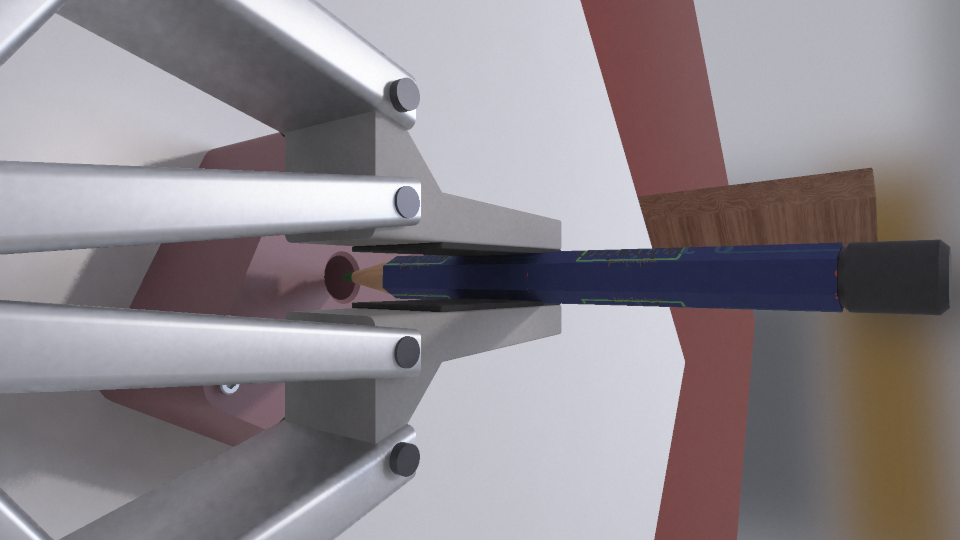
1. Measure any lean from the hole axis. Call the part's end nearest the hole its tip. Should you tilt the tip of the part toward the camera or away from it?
toward

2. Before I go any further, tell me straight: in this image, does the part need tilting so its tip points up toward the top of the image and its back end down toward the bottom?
No

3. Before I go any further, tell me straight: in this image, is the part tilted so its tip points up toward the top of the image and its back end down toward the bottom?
Yes
